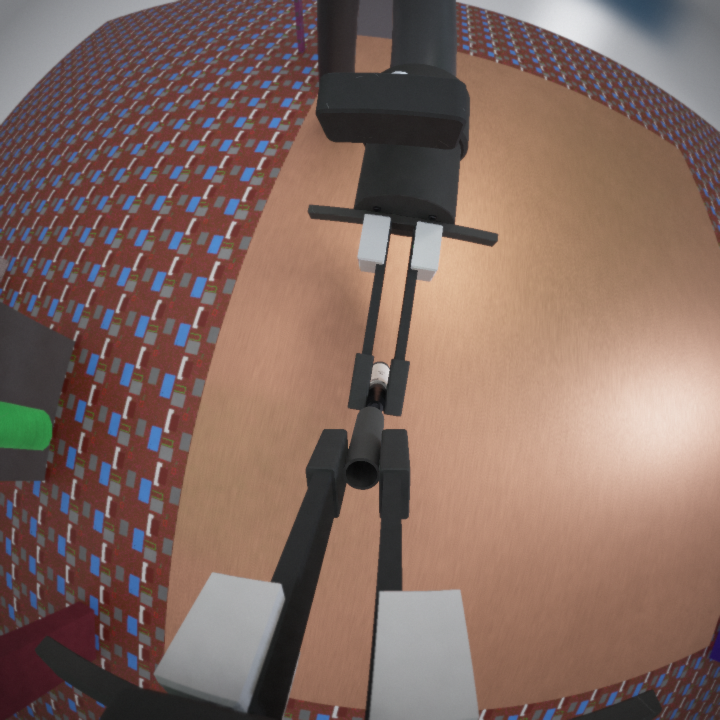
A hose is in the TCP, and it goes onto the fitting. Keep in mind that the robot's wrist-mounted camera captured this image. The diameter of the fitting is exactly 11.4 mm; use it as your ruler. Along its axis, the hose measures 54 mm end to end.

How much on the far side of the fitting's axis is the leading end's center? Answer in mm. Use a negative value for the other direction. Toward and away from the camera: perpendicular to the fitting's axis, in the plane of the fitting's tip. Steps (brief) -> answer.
Leading end at (370, 419), fitting at (375, 408)
Gap along the axis ≈ 15.6 mm
Pushed straight on, it lands at (372, 408)
Its miss has a component of 0.6 px farther from the camera
Scale that way ≈ 1.68 px/mm
Offset = 0.6 / 1.68 = 0.4 mm
Final answer: +0.4

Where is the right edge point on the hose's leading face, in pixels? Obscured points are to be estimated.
(384, 421)

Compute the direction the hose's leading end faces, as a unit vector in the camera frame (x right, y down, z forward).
[0.09, -0.23, 0.97]

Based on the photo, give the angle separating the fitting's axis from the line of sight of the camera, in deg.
21°

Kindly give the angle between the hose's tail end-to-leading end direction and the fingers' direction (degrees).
0°

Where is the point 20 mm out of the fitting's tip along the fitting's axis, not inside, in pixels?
(373, 422)
